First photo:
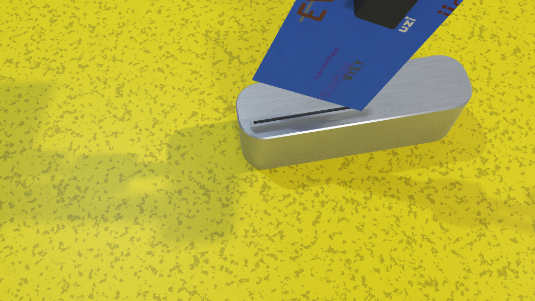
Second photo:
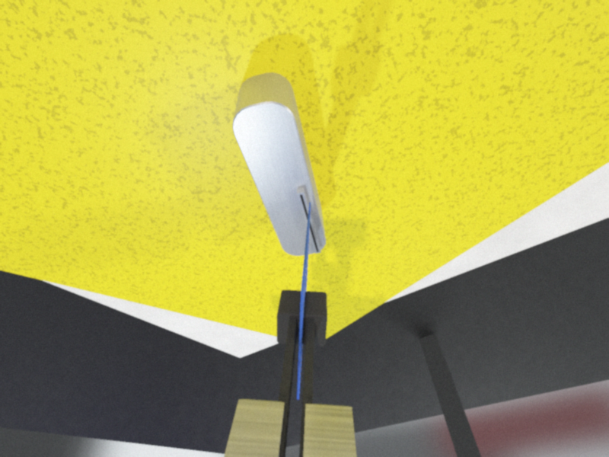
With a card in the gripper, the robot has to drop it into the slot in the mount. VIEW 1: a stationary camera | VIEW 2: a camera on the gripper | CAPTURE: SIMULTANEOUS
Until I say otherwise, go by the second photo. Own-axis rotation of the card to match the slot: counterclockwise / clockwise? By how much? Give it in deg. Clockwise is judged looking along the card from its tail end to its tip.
Counterclockwise, 14°
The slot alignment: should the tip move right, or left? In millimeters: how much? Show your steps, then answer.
Tip at x=308, y=242, slot at x=310, y=226
Gap along the axis ≈ 12.6 mm
Pushed straight in, it lands at x=306, y=228
Its miss has a component of 3.5 px left
Scale that way ≈ 1.54 px/mm
Offset = 3.5 / 1.54 = 2.3 mm
Answer: Right, 2.3 mm
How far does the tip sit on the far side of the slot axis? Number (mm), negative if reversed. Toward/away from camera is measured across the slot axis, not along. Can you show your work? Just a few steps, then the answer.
The second photo: tip at x=308, y=242, slot at x=310, y=226
The first photo: tip at x=308, y=95, slot at x=310, y=113
Let g be the gap along the axis, d the offset away from the second photo's camera, and s the offset to the right in the second photo
s ≈ -2.3 mm
In the second photo it looks 10.2 mm out along the axis: 0.72 g + 0.69 d + 0.01 s = 10.2
In the first photo it looks -2.0 mm across the axis (right is positive): -0.98 d + 0.18 s = -2.0
Solving: g = 12.6 mm, d = 1.6 mm
Answer: 1.6
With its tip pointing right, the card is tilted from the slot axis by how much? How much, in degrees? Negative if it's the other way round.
4
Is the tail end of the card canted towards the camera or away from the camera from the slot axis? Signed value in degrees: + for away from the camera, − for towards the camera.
-21
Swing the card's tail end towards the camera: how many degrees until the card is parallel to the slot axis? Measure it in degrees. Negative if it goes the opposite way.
-21
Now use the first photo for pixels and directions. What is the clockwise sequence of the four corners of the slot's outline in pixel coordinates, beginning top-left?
x=255, y=120, x=364, y=103, x=365, y=106, x=255, y=123
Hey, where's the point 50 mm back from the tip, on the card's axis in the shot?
x=363, y=20
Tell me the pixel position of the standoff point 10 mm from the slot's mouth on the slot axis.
x=311, y=102
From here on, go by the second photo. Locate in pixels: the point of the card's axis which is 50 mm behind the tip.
x=304, y=292
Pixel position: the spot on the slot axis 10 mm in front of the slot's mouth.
x=311, y=237
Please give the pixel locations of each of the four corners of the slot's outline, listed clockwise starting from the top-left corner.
x=299, y=195, x=302, y=195, x=318, y=251, x=316, y=251
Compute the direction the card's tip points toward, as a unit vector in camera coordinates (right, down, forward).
[0.05, -0.43, 0.90]
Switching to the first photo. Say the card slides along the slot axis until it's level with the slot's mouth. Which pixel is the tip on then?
x=306, y=109
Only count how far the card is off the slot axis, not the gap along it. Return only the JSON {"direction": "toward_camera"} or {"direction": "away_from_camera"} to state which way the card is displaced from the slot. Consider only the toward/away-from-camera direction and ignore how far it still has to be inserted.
{"direction": "away_from_camera"}
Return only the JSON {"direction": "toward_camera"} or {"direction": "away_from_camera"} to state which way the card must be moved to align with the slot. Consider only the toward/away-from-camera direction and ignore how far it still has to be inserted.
{"direction": "toward_camera"}
